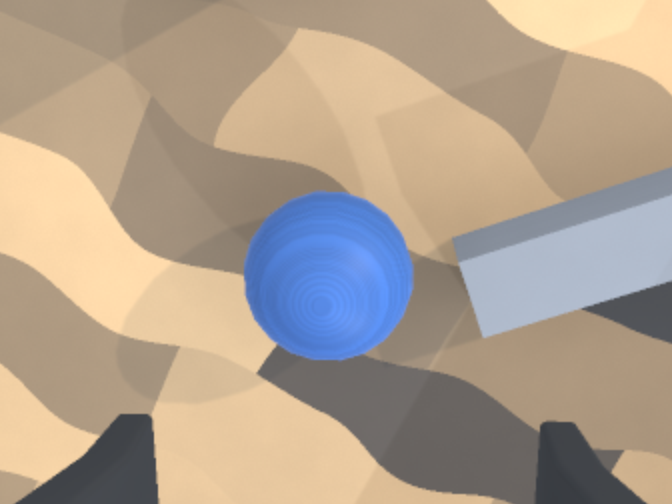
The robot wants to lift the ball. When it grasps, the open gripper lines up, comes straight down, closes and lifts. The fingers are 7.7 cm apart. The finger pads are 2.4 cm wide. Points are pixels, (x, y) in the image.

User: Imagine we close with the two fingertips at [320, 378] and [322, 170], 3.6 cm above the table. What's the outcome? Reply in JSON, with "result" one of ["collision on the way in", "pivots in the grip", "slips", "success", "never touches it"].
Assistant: {"result": "success"}
